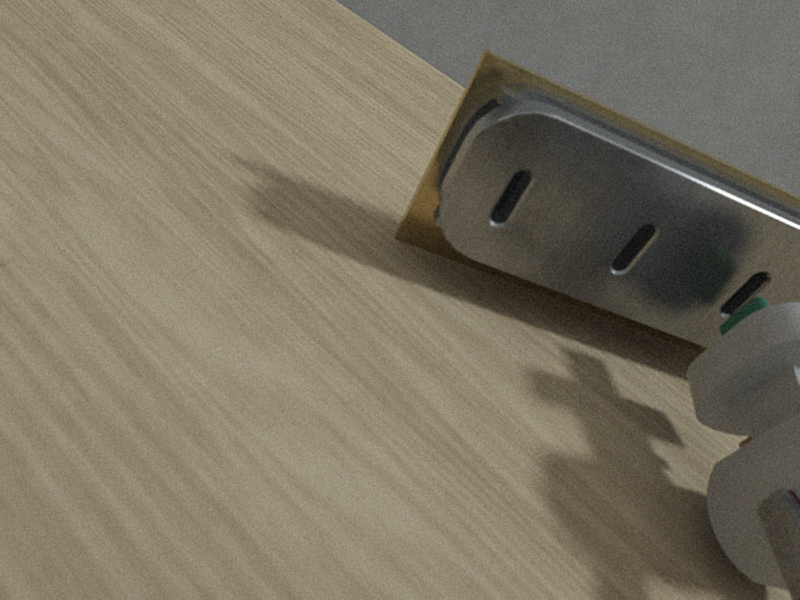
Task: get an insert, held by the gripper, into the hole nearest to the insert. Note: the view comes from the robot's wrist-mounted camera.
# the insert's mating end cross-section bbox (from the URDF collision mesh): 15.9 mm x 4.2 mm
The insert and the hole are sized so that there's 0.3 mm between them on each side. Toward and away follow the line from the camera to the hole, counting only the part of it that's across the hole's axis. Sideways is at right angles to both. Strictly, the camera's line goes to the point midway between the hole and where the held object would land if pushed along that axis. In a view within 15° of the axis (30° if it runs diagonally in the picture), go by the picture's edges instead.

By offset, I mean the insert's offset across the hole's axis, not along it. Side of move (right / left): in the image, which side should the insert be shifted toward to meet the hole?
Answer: Right

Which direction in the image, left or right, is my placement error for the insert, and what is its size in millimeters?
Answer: Left, 3.6 mm

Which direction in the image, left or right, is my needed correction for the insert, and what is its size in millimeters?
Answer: Right, 3.6 mm

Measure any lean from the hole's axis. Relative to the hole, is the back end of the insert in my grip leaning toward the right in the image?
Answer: No

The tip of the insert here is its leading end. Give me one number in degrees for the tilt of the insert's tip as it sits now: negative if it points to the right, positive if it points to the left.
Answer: -8°

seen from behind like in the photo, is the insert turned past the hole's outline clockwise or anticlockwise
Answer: anticlockwise

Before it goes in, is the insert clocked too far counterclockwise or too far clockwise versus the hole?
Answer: counterclockwise

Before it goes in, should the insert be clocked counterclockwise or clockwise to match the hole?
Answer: clockwise

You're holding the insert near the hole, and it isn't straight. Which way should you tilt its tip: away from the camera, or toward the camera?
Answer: away

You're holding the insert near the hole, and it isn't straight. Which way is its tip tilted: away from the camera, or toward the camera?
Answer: toward
